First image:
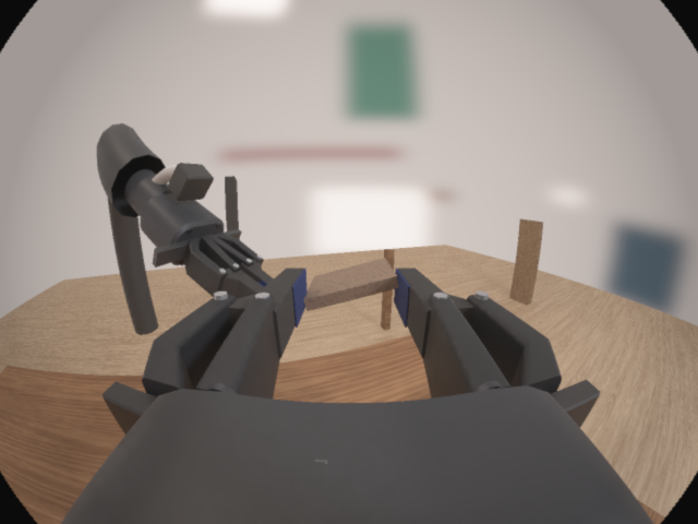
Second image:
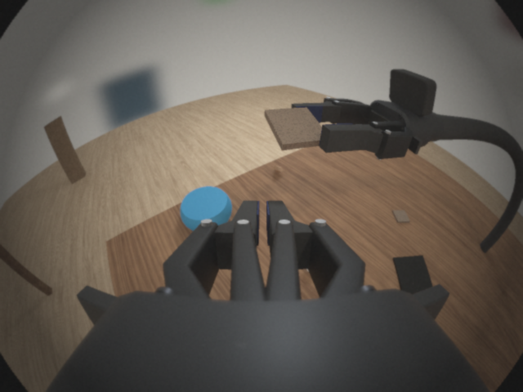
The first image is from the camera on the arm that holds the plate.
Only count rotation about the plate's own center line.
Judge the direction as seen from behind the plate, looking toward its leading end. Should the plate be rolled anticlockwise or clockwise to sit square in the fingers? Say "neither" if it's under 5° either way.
clockwise
